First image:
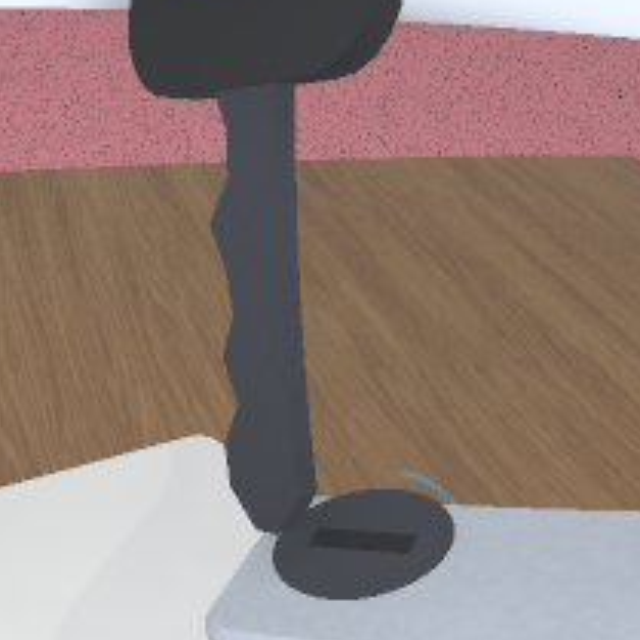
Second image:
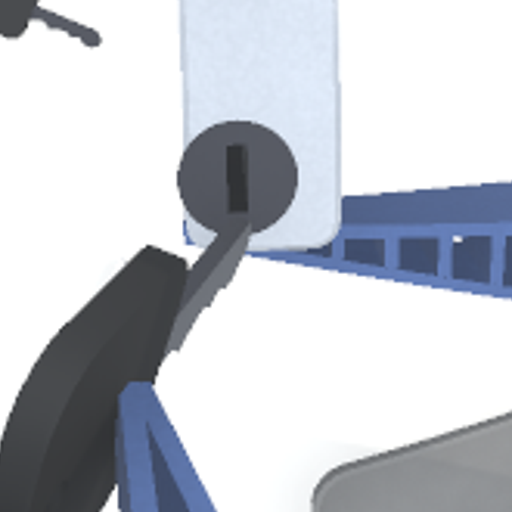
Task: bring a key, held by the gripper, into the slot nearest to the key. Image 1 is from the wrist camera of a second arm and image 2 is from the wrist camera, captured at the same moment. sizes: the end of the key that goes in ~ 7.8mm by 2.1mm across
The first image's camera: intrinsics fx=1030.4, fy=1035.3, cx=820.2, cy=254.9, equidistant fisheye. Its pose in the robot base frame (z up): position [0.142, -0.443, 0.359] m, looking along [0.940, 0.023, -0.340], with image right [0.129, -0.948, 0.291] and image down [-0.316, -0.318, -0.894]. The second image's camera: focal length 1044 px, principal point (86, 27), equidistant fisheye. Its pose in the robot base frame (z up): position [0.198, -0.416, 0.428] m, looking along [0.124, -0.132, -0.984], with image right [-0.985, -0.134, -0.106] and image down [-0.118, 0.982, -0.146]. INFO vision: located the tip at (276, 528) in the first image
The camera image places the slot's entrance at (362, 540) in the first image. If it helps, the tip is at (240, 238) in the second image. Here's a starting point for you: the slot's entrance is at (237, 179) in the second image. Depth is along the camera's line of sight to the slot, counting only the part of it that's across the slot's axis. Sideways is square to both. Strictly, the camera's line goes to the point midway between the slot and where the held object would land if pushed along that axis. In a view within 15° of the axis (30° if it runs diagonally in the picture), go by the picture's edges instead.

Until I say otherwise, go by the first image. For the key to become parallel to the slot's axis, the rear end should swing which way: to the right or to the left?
Left

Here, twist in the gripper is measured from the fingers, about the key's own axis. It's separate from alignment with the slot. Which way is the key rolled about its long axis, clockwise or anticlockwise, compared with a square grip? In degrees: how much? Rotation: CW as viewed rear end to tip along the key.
13° clockwise

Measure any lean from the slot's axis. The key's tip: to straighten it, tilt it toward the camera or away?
Away, by 15°.

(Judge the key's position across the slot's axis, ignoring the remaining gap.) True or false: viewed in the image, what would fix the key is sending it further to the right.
True

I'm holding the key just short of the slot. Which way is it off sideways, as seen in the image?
Left.

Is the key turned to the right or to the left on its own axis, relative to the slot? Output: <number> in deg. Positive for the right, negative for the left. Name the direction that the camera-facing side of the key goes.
-18

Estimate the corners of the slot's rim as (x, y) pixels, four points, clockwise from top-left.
(319, 527), (419, 534), (409, 554), (307, 546)

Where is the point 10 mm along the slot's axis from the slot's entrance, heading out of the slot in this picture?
(333, 418)

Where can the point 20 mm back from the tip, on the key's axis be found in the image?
(251, 252)

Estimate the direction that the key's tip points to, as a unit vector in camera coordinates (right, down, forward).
[0.02, 1.00, 0.05]

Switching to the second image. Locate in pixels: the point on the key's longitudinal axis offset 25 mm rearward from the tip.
(168, 331)

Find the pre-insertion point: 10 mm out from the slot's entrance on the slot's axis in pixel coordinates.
(239, 206)

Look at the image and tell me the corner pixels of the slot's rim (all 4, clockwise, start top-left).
(226, 145), (247, 144), (248, 212), (227, 213)

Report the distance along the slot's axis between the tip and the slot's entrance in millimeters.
0.6 mm

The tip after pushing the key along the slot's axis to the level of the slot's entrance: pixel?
(240, 237)

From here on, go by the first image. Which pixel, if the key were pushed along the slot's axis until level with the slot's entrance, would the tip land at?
(278, 535)
